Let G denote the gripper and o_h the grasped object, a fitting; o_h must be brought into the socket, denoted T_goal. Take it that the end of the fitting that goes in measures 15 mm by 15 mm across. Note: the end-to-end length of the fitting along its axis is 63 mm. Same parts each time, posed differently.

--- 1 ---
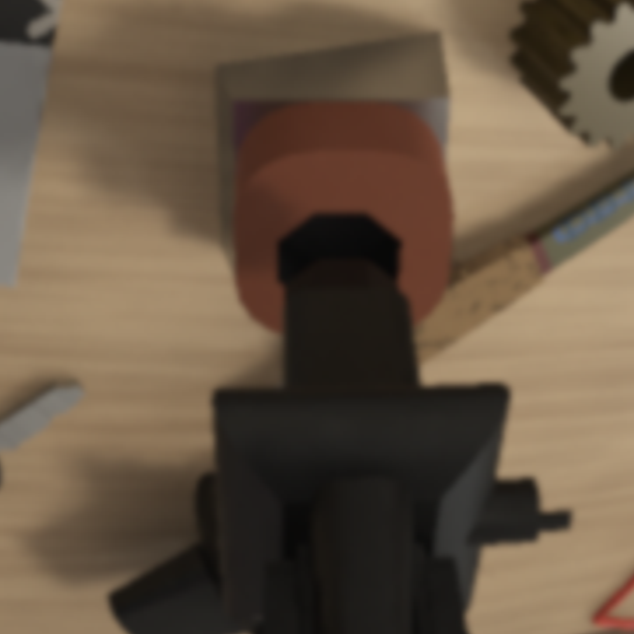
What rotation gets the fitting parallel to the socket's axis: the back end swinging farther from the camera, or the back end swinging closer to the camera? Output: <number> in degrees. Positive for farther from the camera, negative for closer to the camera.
0
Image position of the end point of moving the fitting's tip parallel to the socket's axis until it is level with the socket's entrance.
(338, 261)

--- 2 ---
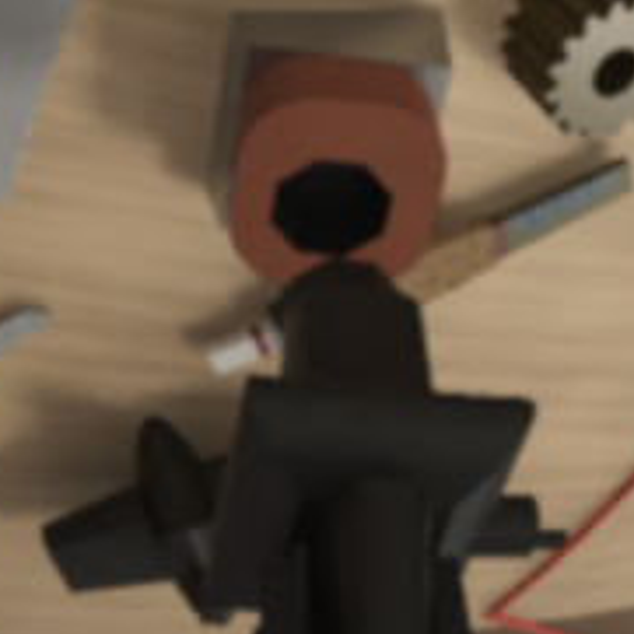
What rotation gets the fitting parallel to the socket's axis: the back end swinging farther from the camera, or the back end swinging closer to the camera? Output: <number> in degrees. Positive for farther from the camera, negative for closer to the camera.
0
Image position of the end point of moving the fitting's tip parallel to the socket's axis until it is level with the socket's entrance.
(336, 217)
